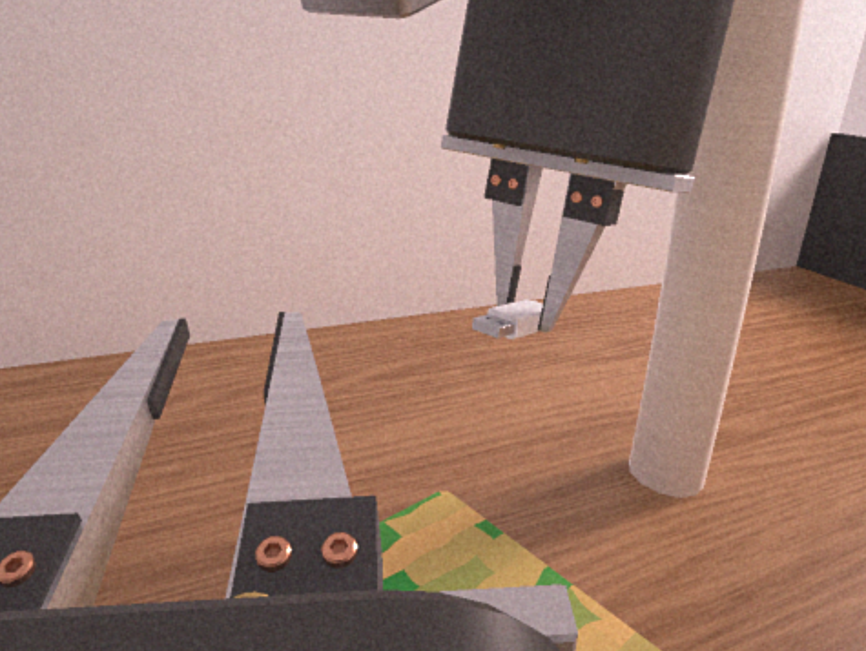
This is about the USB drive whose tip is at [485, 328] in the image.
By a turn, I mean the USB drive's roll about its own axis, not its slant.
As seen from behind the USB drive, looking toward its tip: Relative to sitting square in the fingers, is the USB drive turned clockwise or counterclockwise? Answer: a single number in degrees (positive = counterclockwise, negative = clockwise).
0
